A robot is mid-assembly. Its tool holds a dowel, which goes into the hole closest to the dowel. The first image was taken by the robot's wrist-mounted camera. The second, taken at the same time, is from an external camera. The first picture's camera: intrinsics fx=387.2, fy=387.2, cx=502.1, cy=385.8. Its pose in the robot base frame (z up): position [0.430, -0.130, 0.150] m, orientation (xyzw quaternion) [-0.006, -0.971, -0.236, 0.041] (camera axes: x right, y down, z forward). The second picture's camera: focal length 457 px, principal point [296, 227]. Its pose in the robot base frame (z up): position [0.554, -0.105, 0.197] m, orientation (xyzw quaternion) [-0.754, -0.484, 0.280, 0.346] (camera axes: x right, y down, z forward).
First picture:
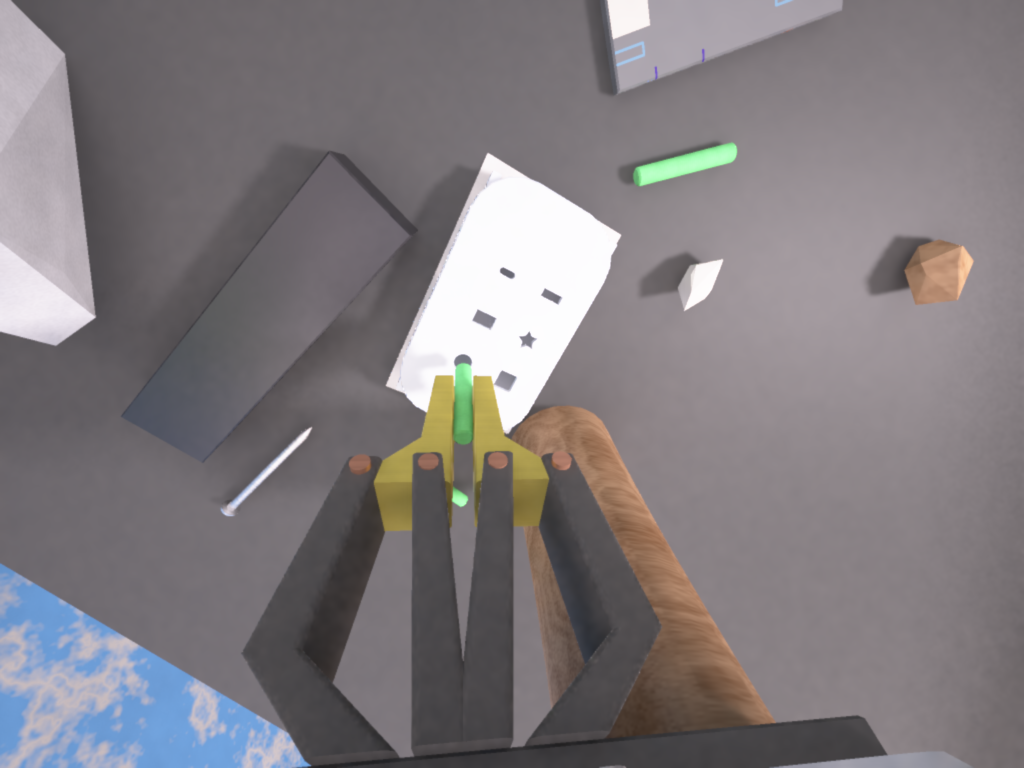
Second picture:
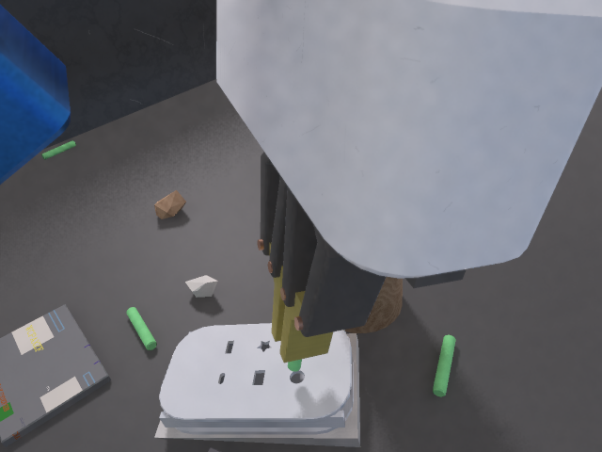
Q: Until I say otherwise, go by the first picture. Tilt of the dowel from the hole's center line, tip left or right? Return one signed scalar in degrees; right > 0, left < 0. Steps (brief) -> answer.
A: Tip at [463, 369]
30 mm back along its center line: [463, 429]
If it were straight, that would be at [466, 406]
The difference has a component of 5.0 px left
At about 3.49 px/mm, that's 5.0 / 3.49 = 1.4 mm
Its back end leans asin(1.4 / 30) = 3° that way, so its tip points right
Answer: 3

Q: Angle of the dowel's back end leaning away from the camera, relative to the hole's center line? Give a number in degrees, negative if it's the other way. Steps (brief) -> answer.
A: If it were straight, the dowel would be seen about 21° from end-on
It's seen about 36° from end-on
Its back end leans 36 - 21 = 15° away from the camera, so its tip points toward the camera
Answer: 15
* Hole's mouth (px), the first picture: [462, 362]
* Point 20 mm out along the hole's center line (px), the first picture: [464, 383]
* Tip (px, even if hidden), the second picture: [294, 367]
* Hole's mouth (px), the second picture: [297, 376]
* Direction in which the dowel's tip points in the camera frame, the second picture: [-0.10, 0.83, 0.54]
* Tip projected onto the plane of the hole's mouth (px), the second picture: [296, 376]
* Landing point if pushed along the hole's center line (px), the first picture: [462, 362]

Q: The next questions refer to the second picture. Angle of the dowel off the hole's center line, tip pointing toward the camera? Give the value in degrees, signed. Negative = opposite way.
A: 0
